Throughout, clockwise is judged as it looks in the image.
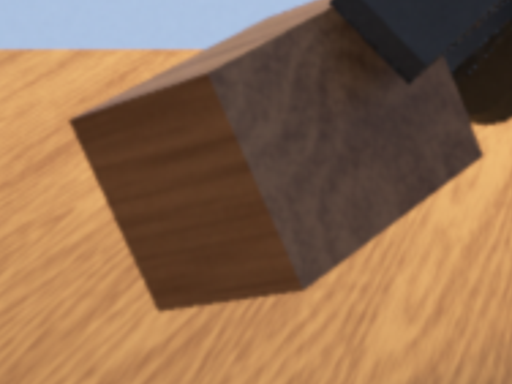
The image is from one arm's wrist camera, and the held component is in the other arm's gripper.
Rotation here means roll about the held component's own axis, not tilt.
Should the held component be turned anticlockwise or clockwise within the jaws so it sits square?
Anticlockwise
